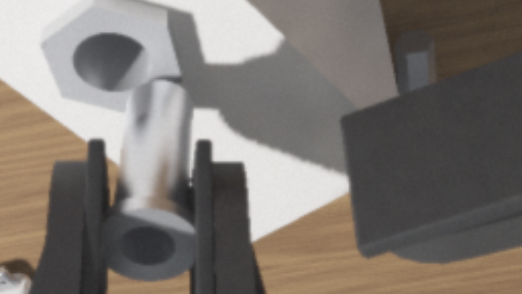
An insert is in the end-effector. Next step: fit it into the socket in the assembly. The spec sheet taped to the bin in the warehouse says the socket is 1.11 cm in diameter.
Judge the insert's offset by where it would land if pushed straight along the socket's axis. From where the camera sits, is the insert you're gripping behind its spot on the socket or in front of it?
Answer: Behind
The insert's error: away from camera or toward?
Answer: Away from the camera.
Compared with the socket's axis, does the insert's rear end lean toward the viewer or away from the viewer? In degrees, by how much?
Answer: 5° toward
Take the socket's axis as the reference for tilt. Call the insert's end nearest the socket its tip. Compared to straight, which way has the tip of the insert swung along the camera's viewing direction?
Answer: Away from the camera
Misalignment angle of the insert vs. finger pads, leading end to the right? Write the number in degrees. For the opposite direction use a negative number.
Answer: 3
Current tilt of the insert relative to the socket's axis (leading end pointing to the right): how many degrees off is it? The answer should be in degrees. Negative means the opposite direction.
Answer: 1
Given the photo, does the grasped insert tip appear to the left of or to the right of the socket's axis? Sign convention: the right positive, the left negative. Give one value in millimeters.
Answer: 7.4
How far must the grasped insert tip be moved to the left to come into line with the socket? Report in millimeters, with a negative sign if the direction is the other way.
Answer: 7.4
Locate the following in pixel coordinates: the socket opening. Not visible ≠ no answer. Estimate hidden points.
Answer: (112, 63)
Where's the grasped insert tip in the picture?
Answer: (160, 107)
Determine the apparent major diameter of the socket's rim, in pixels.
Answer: 80
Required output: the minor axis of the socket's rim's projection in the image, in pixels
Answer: 59
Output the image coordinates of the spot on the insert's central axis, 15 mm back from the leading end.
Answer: (153, 179)
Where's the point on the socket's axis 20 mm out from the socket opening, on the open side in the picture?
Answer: (98, 169)
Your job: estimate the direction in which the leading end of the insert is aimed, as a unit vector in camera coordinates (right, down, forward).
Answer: [0.01, -0.62, 0.78]
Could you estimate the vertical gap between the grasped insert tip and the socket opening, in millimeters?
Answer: 1.8
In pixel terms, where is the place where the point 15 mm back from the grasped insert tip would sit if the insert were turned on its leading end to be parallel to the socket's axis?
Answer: (154, 186)
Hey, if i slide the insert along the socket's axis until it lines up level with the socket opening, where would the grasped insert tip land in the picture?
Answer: (160, 98)
